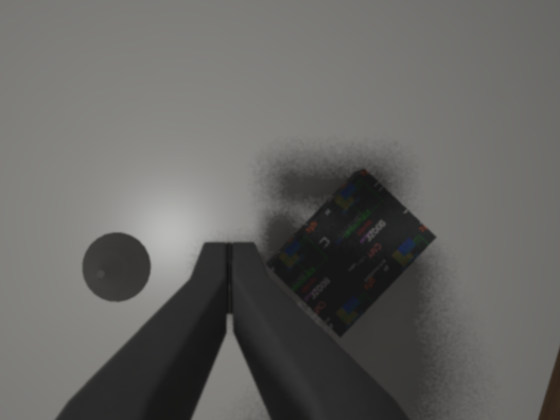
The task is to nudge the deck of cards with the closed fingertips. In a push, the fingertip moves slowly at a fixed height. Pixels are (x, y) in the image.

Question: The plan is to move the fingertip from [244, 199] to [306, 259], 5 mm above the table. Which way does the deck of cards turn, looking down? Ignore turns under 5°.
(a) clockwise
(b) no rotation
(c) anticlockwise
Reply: c
